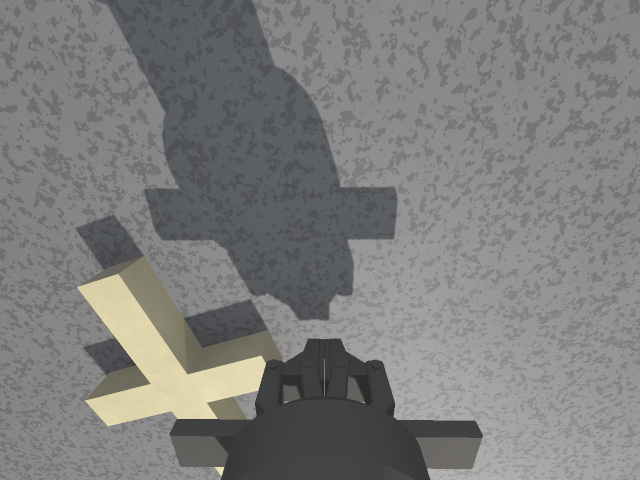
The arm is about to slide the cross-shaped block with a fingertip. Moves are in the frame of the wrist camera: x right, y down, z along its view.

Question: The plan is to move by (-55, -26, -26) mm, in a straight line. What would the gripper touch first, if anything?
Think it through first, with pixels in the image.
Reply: Path of the gripper's tip: (324, 350) to (197, 313)
Height above the table: 15 mm to 29 mm
Nothing is in the way.
Answer: Nothing
